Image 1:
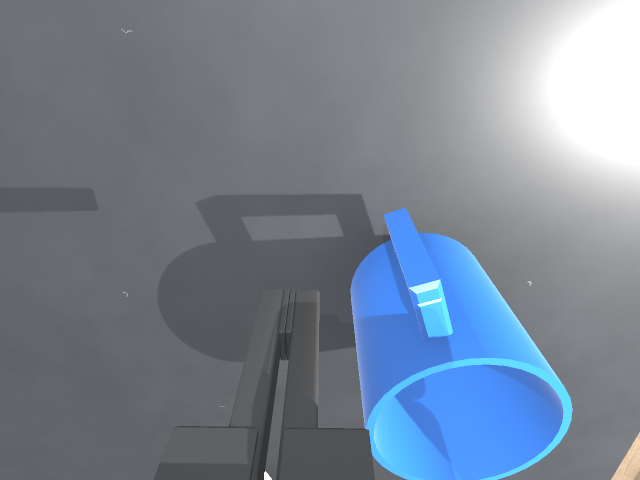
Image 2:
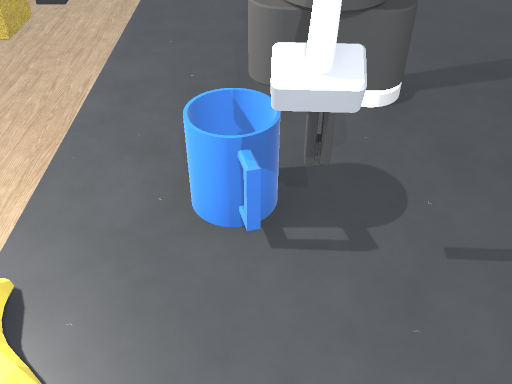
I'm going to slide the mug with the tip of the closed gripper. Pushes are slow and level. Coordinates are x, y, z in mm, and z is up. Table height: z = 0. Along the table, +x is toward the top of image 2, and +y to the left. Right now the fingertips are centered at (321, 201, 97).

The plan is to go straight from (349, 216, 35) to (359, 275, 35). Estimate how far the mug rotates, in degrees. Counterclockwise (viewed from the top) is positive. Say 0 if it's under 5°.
-38
